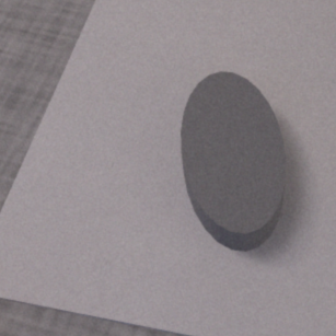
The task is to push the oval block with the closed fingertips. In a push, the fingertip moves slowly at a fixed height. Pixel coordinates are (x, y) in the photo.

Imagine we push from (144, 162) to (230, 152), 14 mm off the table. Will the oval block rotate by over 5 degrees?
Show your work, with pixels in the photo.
In the photo, it goes mostly right.
The center of mass is at (232, 156).
The push's line passes through the center of mass.
Pushing right, through the center of mass, slides it with almost no turn.
Answer: No.
